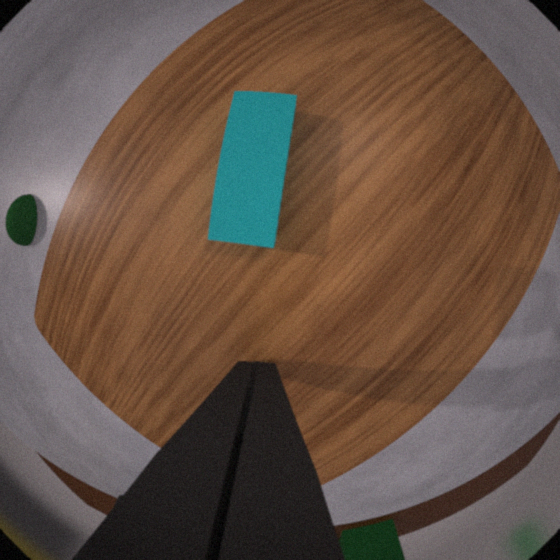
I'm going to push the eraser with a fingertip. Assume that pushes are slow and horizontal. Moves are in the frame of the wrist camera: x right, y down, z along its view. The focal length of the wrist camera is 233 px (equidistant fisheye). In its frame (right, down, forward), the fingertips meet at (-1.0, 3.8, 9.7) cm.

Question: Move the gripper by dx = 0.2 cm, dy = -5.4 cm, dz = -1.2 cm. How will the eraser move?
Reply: It slides along with almost no turn.

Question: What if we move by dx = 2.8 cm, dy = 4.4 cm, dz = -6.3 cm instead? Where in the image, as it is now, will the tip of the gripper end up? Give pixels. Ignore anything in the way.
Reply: (340, 549)

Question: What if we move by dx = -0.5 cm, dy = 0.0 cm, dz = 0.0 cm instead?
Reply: (245, 366)

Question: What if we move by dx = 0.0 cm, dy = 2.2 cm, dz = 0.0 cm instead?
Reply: (258, 409)
